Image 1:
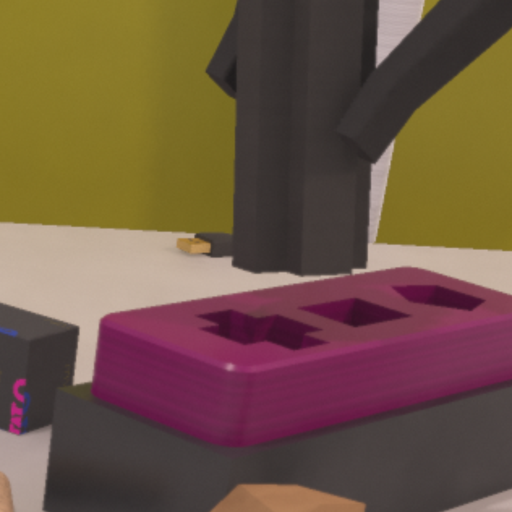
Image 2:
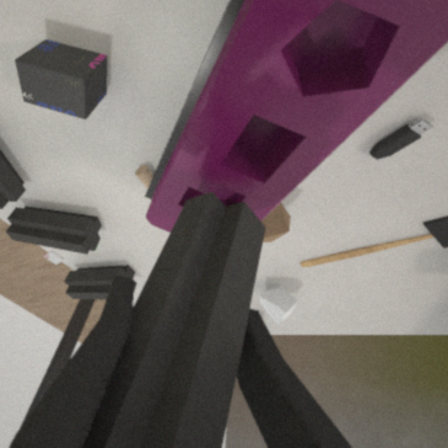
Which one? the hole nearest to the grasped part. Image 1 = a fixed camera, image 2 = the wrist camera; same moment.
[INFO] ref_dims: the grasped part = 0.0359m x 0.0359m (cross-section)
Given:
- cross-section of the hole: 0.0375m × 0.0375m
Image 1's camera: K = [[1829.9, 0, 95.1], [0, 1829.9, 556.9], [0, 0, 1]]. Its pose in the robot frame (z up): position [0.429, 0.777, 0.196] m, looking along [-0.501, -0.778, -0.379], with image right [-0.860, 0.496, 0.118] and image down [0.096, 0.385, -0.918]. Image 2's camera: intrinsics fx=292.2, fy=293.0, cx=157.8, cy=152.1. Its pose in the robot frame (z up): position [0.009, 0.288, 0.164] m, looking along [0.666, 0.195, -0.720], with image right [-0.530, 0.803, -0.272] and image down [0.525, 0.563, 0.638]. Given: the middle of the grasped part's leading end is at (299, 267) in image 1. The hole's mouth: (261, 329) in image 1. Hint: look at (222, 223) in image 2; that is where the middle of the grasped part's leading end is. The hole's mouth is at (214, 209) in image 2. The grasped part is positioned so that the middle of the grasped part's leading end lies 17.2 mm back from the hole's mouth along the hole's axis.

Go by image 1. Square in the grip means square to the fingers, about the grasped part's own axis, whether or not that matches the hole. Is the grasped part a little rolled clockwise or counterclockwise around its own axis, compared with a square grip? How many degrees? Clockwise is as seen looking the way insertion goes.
Clockwise, 27.3°

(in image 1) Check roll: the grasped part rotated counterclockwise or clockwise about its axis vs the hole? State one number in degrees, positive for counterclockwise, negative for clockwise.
-27.4

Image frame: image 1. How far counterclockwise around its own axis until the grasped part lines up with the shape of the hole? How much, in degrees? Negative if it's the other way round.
27.4

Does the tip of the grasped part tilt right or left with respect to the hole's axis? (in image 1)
Right

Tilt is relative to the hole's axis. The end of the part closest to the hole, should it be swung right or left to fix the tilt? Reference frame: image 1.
It should be swung left.

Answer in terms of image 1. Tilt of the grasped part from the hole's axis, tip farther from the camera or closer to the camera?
Closer

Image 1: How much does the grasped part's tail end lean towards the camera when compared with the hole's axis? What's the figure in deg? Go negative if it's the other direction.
-5.0

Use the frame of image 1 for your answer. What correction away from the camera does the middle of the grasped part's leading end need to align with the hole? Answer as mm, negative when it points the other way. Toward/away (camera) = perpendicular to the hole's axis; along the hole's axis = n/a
-10.7
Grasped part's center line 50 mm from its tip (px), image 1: (305, 91)
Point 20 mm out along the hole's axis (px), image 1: (272, 261)
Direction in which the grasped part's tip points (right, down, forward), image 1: [0.00, 0.96, 0.28]
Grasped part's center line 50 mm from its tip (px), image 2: (184, 330)
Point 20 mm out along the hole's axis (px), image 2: (209, 241)
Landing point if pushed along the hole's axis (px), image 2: (225, 195)
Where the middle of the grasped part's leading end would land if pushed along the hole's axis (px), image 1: (290, 324)

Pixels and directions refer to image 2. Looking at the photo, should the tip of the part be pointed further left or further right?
It should be pointed further left.

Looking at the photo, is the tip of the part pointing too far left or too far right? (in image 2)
It's pointing too far right.
